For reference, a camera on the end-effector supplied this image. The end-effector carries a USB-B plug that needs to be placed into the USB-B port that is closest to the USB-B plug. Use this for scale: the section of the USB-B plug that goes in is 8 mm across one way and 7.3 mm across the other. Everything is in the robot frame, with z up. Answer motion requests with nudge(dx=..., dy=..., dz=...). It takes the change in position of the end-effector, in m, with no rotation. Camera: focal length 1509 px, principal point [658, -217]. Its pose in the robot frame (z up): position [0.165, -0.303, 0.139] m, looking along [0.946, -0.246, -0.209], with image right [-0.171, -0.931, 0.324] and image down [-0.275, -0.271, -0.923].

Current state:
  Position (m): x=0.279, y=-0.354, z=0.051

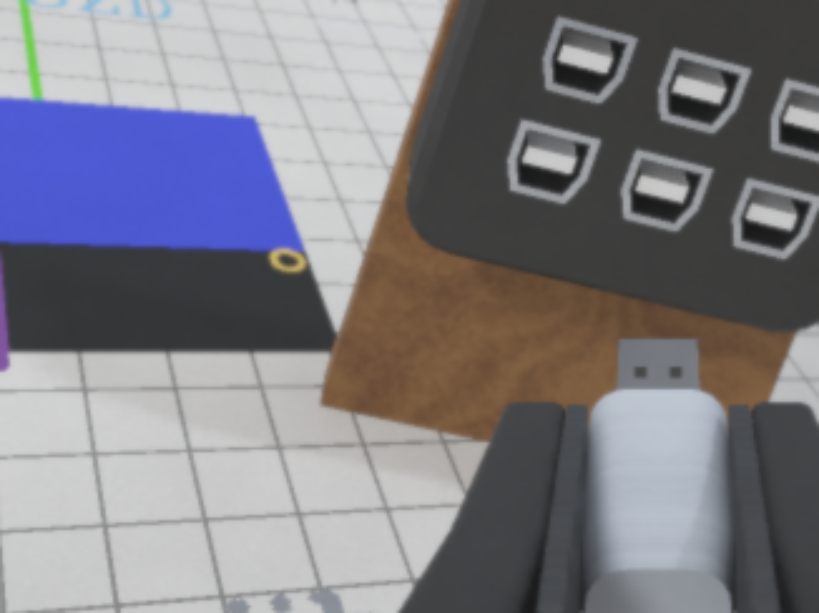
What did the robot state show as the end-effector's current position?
x=0.279, y=-0.354, z=0.051

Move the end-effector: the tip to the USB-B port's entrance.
nudge(dx=0.037, dy=-0.008, dz=0.000)
